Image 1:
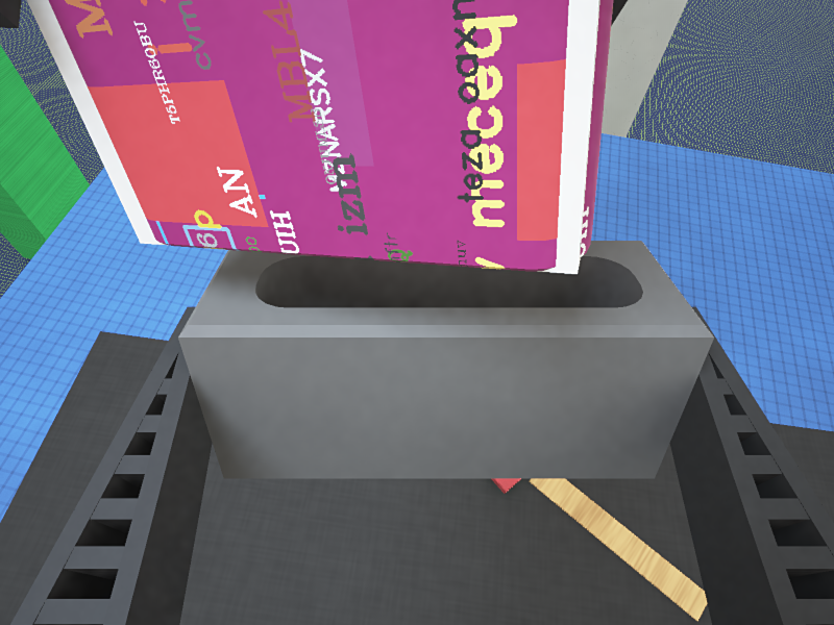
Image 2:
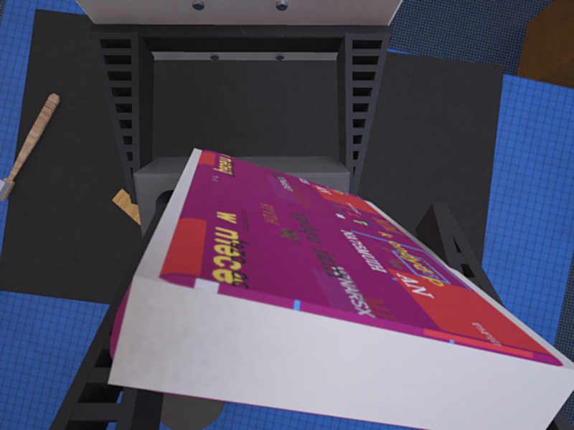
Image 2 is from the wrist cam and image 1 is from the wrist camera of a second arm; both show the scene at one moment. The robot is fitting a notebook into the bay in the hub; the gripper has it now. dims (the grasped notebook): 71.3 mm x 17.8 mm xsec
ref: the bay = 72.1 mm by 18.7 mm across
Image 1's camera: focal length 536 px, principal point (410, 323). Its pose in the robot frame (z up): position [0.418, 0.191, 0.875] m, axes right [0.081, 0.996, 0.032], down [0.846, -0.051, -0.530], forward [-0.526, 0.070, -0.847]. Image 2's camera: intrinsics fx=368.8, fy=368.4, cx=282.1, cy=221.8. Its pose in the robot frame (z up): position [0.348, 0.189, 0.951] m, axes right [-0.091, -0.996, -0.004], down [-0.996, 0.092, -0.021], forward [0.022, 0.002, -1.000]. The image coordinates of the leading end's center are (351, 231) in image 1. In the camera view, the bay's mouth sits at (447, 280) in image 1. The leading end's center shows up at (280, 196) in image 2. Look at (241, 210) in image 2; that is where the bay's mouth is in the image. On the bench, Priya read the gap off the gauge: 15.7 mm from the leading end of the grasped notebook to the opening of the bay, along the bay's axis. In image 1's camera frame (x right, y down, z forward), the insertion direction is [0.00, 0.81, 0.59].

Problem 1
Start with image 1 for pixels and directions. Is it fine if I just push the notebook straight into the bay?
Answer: No. Swing the notebook's rear end 7° to the right, pivoting on its leading end. Turn it 19° anticlockwise, as seen from its rear end. Shift the notebook 16.4 mm to the right and 10.6 mm away from the viewer. Then guide it straight in.
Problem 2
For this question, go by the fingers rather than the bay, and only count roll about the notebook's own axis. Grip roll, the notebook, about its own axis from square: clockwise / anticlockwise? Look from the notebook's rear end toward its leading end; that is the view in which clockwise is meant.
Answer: clockwise
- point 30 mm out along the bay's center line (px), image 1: (455, 117)
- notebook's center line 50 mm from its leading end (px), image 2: (307, 250)
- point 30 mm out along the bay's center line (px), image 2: (234, 237)
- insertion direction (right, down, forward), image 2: [-0.03, -0.35, 0.94]
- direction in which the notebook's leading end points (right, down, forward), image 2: [-0.15, -0.34, 0.93]
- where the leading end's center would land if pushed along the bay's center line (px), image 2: (279, 185)
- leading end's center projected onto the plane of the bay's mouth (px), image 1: (357, 313)
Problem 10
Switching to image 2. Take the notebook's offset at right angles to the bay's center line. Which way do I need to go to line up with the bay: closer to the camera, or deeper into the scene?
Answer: Deeper into the scene.
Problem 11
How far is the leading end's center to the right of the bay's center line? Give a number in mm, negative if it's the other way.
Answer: 15.0
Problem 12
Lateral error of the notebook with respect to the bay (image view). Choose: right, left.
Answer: Right
